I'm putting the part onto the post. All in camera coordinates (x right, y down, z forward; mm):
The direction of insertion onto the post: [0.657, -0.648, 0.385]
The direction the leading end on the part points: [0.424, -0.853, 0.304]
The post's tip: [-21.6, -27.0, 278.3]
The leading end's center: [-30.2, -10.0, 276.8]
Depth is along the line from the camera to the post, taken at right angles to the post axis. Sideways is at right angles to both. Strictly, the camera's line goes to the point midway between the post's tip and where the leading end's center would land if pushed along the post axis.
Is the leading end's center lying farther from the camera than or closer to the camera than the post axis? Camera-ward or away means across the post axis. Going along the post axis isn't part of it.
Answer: farther
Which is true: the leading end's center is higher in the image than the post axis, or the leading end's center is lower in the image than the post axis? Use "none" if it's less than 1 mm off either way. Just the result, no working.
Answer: lower
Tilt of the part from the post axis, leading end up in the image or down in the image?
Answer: up
